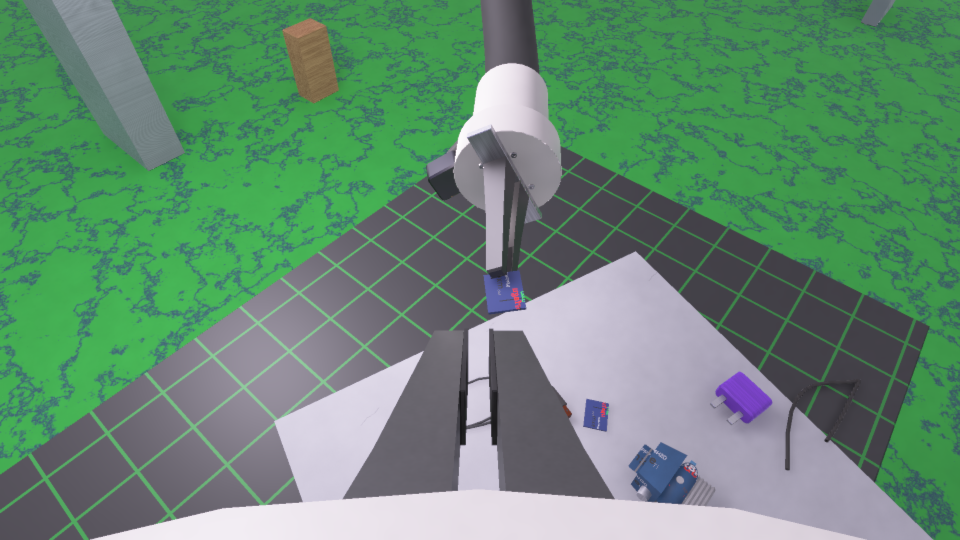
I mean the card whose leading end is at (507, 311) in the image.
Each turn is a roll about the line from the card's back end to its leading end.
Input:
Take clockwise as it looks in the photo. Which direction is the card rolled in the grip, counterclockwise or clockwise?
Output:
clockwise
